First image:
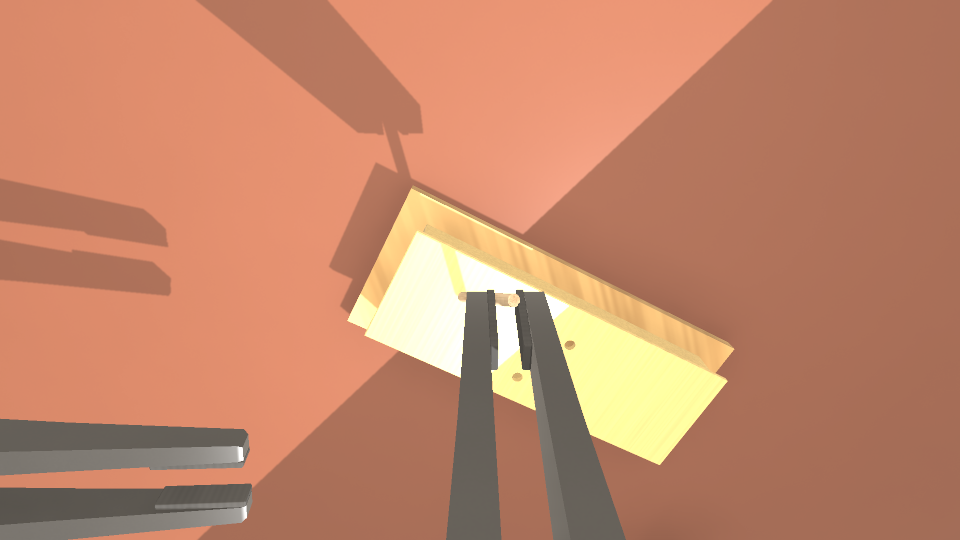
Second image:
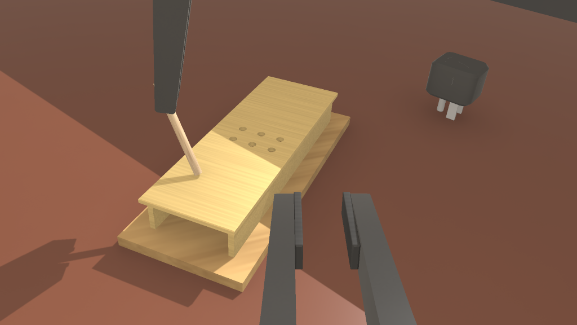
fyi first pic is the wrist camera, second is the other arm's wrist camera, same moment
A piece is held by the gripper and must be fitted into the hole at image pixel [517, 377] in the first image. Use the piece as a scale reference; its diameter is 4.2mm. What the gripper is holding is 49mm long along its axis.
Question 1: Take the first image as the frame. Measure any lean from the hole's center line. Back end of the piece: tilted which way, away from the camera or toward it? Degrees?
Toward the camera, 22°
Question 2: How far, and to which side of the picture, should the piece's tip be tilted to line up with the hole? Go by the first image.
21° to the right
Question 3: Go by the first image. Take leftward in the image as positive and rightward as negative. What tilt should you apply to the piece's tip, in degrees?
-21°
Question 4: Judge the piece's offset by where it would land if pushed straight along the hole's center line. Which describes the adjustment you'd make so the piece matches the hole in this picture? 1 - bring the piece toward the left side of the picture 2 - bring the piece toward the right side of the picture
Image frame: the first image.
2
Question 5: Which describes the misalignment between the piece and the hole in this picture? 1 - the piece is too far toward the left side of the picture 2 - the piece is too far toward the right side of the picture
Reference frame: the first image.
1
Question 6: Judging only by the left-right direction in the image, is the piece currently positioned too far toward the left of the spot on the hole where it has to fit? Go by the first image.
Yes
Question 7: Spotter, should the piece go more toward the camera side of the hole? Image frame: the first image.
No
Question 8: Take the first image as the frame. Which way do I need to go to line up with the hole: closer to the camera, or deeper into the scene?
Deeper into the scene.
